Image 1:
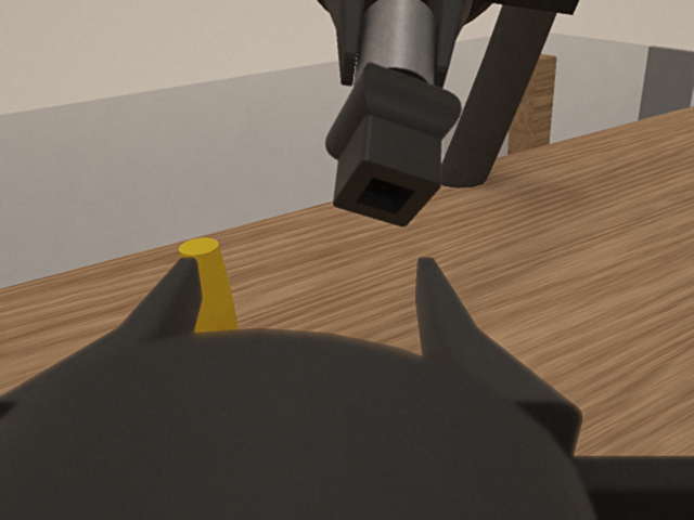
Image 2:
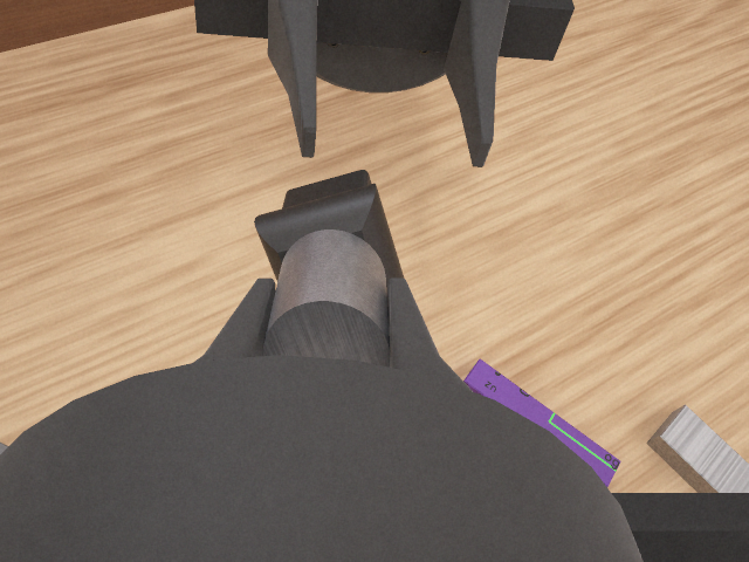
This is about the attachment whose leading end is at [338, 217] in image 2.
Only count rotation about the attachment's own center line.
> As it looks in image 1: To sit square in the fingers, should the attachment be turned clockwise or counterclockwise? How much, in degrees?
16.0 deg counterclockwise
